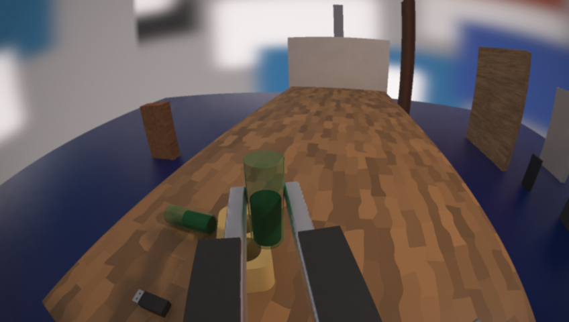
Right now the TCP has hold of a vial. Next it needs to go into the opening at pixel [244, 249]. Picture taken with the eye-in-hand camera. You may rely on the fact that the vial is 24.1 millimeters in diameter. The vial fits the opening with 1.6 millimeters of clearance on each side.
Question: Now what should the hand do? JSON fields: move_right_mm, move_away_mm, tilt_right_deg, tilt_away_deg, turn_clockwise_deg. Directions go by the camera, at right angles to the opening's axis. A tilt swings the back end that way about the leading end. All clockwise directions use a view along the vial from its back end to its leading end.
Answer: {"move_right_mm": -18.8, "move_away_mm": 10.3, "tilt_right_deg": -3, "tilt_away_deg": -1, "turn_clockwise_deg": 0}
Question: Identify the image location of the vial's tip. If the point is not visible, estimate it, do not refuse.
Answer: [267, 238]
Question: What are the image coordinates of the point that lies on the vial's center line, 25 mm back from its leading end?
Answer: [266, 211]
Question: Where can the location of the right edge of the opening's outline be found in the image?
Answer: [261, 246]
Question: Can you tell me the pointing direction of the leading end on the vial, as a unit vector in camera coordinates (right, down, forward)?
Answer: [-0.01, 0.90, 0.43]
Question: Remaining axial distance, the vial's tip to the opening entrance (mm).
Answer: 19.8 mm
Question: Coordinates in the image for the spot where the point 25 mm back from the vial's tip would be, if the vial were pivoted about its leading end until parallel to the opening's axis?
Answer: [264, 212]
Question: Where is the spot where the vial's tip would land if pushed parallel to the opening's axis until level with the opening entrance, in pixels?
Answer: [269, 254]
